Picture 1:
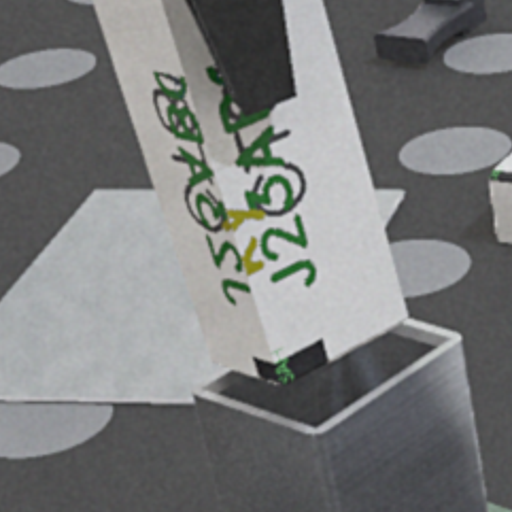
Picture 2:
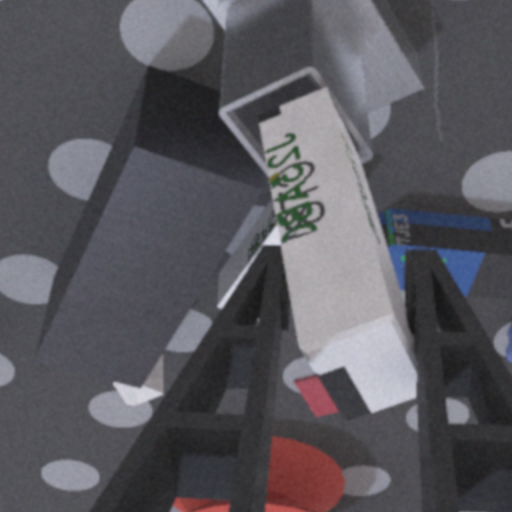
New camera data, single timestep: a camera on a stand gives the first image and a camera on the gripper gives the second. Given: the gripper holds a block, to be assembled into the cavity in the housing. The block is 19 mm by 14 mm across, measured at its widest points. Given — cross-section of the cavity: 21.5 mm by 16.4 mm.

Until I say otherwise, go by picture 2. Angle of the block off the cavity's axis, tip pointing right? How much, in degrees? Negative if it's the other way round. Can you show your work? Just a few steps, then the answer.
Tip at [309, 136]
50 mm back along its center line: [357, 327]
If it were straight, that would be at [319, 343]
The difference has a component of 38.0 px right
At about 6.59 px/mm, that's 38.0 / 6.59 = 5.8 mm
Its back end leans asin(5.8 / 50) = 7° that way, so its tip points left
So: -7
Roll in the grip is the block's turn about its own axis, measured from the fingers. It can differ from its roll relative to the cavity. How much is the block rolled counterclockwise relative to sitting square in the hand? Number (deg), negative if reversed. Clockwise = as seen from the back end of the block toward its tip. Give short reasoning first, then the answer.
Across its tip, its midline runs from [280, 147] to [339, 123]
Square in the fingers, that would run from [277, 139] to [341, 132]
So it's rolled about 20° counterclockwise
So: 20
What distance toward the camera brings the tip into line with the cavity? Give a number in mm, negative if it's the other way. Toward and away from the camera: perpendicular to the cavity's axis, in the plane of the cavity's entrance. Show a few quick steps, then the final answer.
Picture 2: tip at [309, 136], cavity at [297, 134]
Picture 1: tip at [312, 345], cavity at [328, 363]
Let g be the gap along the axis, d the offset away from picture 2's camera, and s the offset to the right in picture 2
s ≈ 2.3 mm
In picture 2 it looks 0.3 mm out along the axis: 0.63 g + 0.78 d - 0.01 s = 0.3
In picture 1 it looks -1.4 mm across the axis (right is positive): 0.97 d - 0.24 s = -1.4
Solving: g = 1.6 mm, d = -0.9 mm
So: -0.9
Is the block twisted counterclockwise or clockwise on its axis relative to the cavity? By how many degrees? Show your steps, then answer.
Across its tip, its midline runs from [280, 147] to [339, 123]
Matched to the cavity, that would run from [282, 151] to [337, 120]
So it's rolled about 8° clockwise
So: clockwise, 8°
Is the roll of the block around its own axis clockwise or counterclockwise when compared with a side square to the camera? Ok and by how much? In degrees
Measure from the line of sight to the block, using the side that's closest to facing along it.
counterclockwise, 10°
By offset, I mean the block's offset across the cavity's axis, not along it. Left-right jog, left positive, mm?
2.3 mm
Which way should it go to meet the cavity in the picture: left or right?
Left
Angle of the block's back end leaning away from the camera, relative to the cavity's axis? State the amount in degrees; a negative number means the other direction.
-3
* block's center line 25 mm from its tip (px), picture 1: [251, 144]
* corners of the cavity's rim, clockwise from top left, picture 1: [213, 386], [339, 309], [440, 340], [316, 422]
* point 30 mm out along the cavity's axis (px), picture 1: [280, 124]
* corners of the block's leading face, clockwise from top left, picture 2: [262, 114], [324, 89], [354, 156], [296, 179]
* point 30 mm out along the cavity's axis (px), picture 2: [301, 245]
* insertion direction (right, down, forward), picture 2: [0.00, -0.68, 0.74]
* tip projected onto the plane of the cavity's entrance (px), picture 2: [309, 130]
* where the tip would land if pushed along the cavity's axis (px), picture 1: [314, 357]
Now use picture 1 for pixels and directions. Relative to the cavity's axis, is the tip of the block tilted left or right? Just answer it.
right
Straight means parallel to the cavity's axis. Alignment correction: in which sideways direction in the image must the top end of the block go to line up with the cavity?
Right
